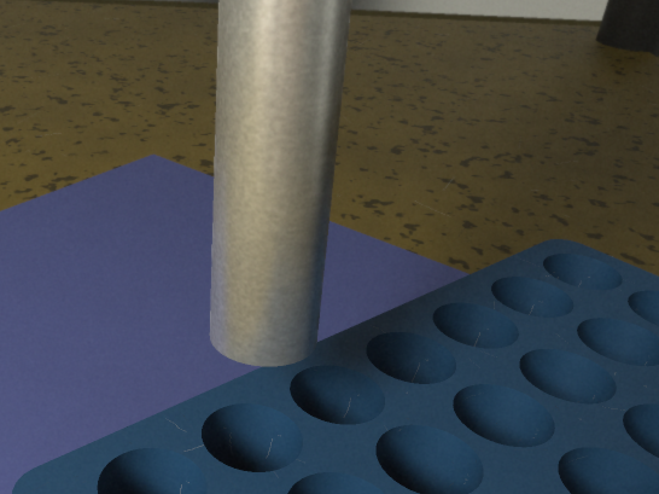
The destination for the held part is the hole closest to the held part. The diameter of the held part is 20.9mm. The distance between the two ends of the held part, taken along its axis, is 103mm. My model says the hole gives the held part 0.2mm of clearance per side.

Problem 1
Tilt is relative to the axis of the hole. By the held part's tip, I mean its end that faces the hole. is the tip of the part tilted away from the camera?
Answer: no
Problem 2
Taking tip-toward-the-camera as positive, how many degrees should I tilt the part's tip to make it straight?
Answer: -2.7 degrees
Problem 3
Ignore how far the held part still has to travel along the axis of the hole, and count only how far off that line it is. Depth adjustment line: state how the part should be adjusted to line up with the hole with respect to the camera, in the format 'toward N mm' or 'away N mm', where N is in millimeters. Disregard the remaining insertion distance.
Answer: toward 1.4 mm
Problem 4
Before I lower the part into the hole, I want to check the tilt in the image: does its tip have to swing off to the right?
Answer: No
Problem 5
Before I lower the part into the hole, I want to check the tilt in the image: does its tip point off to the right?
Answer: Yes
